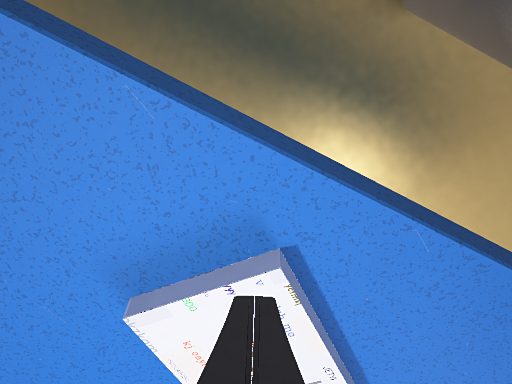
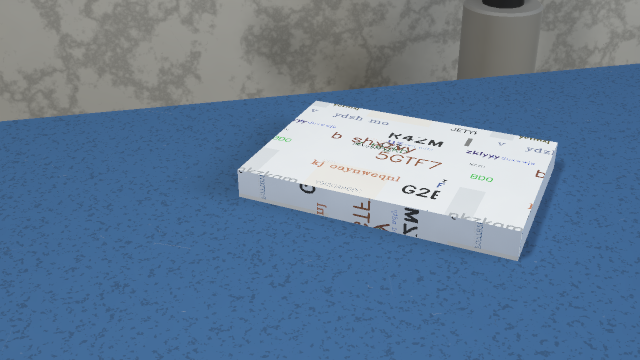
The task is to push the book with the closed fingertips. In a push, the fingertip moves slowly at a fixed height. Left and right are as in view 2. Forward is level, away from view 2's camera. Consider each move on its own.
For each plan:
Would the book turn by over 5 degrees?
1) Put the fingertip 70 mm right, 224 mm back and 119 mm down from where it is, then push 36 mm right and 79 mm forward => Yes.
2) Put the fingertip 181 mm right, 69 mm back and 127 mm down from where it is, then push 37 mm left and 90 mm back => Yes.
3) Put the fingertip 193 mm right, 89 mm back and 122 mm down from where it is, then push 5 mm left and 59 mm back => Yes.
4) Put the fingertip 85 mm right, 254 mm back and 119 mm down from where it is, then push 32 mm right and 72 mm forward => No.
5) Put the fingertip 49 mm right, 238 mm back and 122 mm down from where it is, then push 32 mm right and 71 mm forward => Yes.
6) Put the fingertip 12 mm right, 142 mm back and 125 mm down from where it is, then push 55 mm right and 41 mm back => Yes.
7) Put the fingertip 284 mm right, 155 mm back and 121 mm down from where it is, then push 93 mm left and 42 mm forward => Yes.
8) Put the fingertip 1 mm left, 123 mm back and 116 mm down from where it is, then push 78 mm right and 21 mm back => No.
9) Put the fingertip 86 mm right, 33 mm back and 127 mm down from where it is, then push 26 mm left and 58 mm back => Yes.
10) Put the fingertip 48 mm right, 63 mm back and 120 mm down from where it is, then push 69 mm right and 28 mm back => Yes.
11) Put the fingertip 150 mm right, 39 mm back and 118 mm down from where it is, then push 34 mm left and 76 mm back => Yes.
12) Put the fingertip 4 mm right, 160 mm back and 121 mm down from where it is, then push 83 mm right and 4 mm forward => No.
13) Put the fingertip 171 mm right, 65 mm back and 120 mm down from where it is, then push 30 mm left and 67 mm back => No.
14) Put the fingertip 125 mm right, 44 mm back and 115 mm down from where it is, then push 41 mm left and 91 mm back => Yes.
